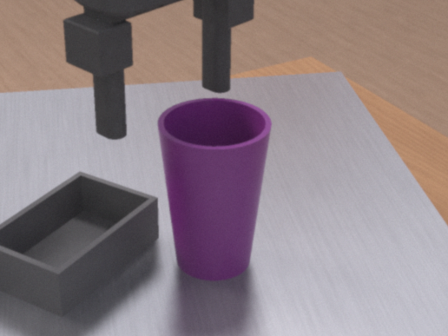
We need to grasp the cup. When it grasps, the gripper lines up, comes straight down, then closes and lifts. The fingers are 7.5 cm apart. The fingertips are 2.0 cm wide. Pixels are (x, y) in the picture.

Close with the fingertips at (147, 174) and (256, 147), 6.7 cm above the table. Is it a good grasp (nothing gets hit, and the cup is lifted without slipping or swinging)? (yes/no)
yes
